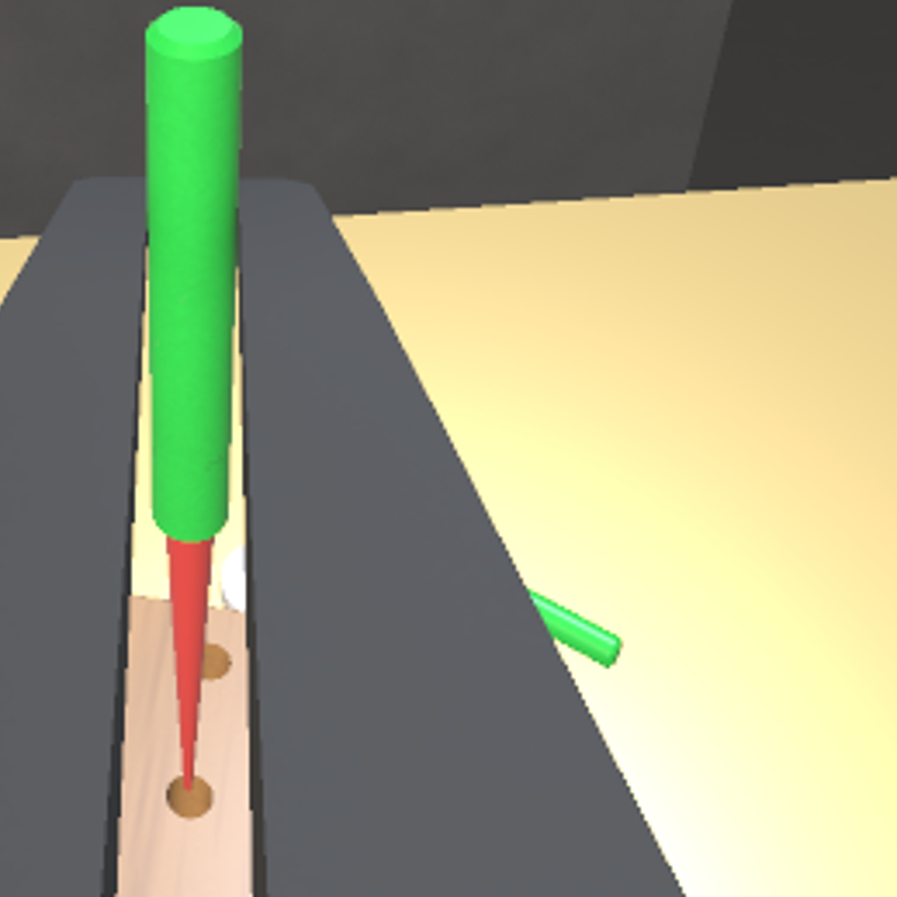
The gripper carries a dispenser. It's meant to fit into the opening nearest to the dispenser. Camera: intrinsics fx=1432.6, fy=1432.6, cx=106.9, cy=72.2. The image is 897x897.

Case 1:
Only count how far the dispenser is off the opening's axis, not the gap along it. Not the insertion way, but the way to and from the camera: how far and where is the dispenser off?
1.7 mm too close to the camera
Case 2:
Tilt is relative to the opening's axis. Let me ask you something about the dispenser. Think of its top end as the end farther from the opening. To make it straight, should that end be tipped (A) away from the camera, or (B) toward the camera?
A
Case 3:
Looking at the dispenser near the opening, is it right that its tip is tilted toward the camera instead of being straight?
No
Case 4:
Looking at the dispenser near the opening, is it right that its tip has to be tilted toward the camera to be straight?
Yes
